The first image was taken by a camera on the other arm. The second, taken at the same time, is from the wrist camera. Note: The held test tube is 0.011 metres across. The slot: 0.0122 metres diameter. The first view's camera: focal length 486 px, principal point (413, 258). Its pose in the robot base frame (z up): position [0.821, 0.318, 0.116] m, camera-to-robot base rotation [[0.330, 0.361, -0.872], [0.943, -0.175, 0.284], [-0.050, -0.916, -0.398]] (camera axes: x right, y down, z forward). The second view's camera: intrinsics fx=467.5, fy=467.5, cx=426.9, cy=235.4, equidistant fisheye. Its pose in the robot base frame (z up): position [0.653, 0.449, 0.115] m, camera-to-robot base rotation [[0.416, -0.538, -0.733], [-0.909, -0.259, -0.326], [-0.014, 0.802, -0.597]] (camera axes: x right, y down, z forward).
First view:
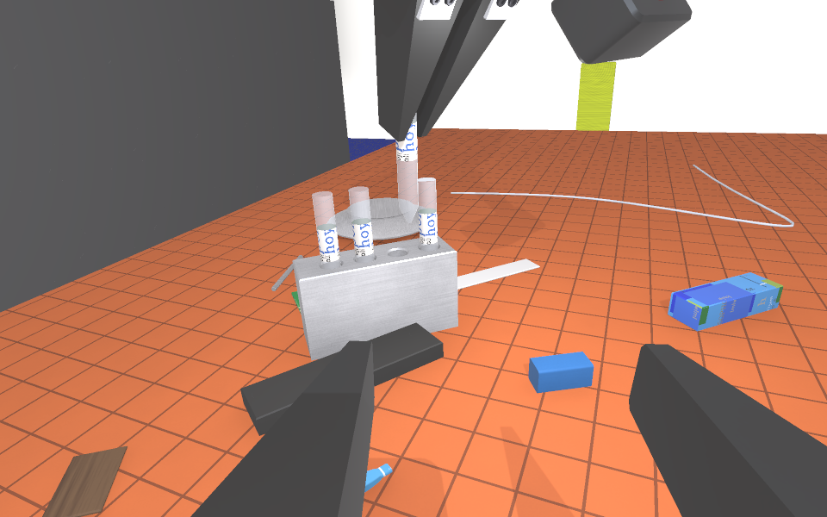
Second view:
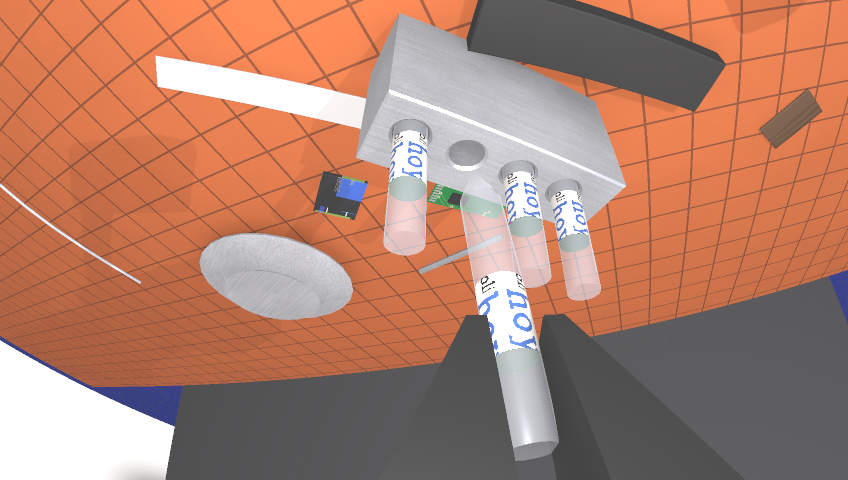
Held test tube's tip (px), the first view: (409, 221)
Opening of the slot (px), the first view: (397, 252)
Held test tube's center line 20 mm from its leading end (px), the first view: (408, 189)
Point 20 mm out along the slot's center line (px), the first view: (395, 220)
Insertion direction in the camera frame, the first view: [0.05, 0.92, 0.40]
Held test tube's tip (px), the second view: (474, 178)
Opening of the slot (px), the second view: (467, 155)
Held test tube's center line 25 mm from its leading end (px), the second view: (489, 243)
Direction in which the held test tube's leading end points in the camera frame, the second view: [-0.07, -0.72, 0.69]
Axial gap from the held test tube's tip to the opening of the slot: 22.2 mm
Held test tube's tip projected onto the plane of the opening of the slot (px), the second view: (470, 127)
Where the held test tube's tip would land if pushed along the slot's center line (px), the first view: (411, 257)
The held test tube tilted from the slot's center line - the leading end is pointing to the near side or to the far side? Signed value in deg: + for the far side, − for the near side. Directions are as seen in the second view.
+7
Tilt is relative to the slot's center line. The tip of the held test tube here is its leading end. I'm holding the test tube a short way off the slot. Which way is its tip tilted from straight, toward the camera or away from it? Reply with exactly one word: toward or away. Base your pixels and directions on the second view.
away
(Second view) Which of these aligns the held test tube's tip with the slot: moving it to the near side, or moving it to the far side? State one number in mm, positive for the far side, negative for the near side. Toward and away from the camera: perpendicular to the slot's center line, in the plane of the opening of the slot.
+12.3
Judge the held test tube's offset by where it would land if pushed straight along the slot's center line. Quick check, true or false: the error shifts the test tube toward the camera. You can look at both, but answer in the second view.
True
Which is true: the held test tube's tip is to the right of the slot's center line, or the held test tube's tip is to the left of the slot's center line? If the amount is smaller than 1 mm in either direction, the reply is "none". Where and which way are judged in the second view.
Right
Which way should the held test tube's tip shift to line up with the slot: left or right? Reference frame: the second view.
Left
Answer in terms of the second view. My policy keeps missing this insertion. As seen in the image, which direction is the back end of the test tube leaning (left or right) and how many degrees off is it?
Right, 6 degrees
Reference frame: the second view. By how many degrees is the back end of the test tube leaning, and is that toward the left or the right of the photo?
6°, toward the right.
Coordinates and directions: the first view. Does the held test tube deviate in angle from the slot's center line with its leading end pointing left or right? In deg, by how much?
Left, 1°
